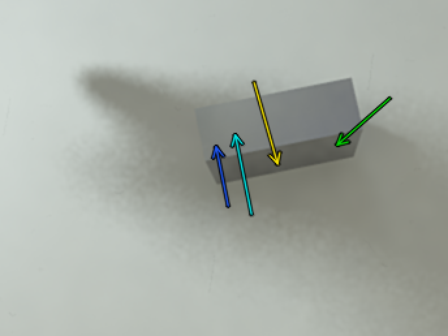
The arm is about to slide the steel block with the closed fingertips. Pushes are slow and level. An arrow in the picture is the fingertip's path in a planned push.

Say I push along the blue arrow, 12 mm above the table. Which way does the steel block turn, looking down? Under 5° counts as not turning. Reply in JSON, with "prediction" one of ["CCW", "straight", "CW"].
{"prediction": "CW"}
